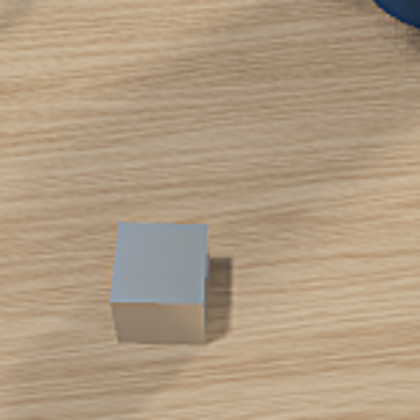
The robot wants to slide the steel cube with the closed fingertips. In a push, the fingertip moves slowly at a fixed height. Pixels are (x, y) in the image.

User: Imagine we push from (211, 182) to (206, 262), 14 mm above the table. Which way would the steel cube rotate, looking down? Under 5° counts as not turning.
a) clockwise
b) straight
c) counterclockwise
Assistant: a
